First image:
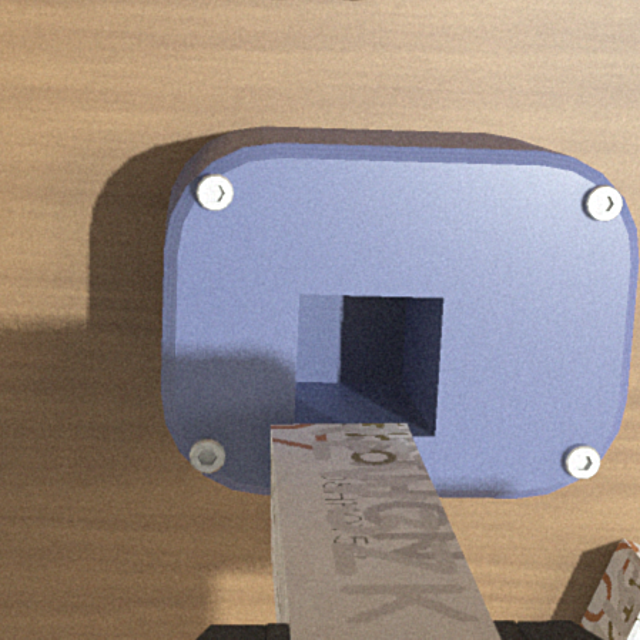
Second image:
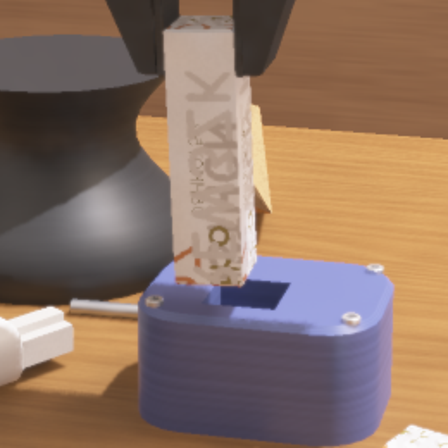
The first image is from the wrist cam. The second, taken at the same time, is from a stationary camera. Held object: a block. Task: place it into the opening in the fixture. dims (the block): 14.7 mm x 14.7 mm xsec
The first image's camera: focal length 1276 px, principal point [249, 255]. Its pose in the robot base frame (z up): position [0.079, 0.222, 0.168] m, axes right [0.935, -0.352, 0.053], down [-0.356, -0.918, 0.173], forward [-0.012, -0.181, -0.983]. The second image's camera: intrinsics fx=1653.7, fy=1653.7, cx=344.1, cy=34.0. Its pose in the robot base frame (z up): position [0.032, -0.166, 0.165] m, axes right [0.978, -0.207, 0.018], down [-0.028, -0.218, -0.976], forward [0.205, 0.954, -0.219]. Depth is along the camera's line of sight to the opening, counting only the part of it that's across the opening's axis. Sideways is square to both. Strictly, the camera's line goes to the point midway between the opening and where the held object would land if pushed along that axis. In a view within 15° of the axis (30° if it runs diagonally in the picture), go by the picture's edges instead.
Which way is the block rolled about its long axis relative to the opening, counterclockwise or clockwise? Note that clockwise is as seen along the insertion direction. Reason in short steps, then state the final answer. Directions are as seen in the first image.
Across its tip, its midline runs from [275, 487] to [399, 486]
Matched to the opening, that would run from [275, 484] to [399, 488]
So it's rolled about 2° counterclockwise
Answer: Counterclockwise

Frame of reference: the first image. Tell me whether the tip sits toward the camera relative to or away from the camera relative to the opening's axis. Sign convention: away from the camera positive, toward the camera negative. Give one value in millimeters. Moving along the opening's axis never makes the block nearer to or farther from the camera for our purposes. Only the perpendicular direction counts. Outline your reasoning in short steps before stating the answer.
The first image: tip at [337, 486], opening at [368, 366]
The second image: tip at [216, 273], opening at [247, 293]
Let g be the gap along the axis, d the offset away from the first image's camera, and s the offset to the right in the first image
s ≈ -8.5 mm
In the first image it looks 9.8 mm out along the axis: 0.29 g + 0.95 d + 0.09 s = 9.8
In the second image it looks 4.1 mm out along the axis: 0.93 g - 0.36 d + 0.07 s = 4.1
Solving: g = 8.4 mm, d = 8.6 mm
Answer: +8.6

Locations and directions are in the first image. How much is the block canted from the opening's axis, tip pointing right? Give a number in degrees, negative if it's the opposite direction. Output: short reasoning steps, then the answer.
Tip at [337, 486]
30 mm back along its center line: [366, 611]
If it were straight, that would be at [379, 608]
The difference has a component of 13.5 px left
At about 11.57 px/mm, that's 13.5 / 11.57 = 1.2 mm
Its rear end leans asin(1.2 / 30) = 2° that way, so its tip points right
Answer: +2

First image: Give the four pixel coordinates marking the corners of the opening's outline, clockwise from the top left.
[299, 294], [444, 297], [435, 436], [293, 434]

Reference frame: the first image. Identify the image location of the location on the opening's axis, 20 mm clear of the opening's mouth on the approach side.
[397, 418]

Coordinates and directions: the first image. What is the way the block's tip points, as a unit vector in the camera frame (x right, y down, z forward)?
[-0.01, -0.18, 0.98]

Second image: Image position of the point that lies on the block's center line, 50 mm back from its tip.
[207, 48]

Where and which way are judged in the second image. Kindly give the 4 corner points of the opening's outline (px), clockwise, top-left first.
[220, 277], [291, 283], [274, 310], [201, 303]

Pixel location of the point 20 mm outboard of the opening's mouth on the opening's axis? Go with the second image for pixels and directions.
[247, 207]

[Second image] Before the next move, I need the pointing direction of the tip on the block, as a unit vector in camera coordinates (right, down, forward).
[0.02, 0.98, 0.22]

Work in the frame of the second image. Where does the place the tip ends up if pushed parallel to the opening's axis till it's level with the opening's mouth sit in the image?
[216, 310]

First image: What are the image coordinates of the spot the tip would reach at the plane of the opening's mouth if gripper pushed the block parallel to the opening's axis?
[328, 461]

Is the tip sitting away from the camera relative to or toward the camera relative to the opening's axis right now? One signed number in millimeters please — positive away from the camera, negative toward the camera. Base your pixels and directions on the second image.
-10.0

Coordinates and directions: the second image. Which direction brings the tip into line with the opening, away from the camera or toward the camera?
Away
